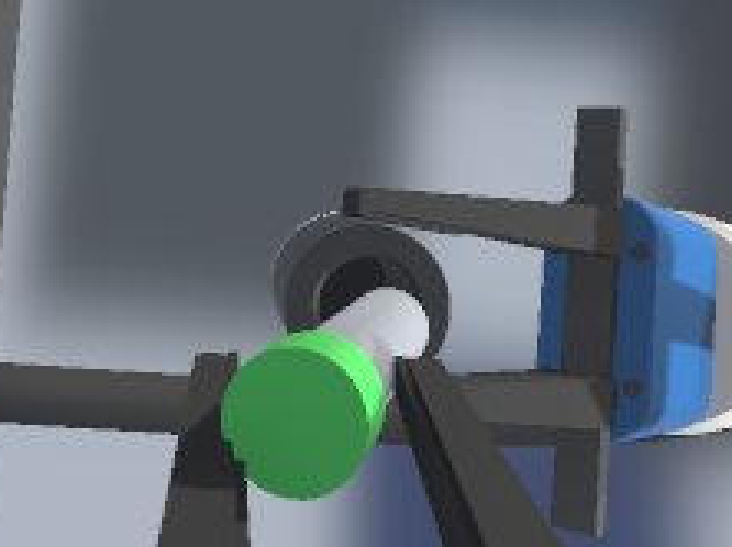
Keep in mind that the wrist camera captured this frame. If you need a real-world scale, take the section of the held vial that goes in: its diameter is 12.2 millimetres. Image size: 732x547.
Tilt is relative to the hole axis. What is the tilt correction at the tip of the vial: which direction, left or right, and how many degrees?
Left, 18°
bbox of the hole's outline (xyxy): [318, 258, 416, 357]
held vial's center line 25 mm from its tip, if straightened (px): (423,359)
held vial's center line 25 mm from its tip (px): (361,355)

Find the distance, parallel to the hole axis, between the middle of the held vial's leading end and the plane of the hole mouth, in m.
Hard to tell when looking along the axis: about 0.000 to 0.013 m. A look from the side would help.
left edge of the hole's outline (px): (318,307)

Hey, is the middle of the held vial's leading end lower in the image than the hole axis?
yes

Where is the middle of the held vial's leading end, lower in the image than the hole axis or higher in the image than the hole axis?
lower
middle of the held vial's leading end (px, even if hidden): (389,327)
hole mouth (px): (367,307)

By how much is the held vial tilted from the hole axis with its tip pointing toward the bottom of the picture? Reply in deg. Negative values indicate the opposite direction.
1
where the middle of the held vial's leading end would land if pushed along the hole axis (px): (379,317)
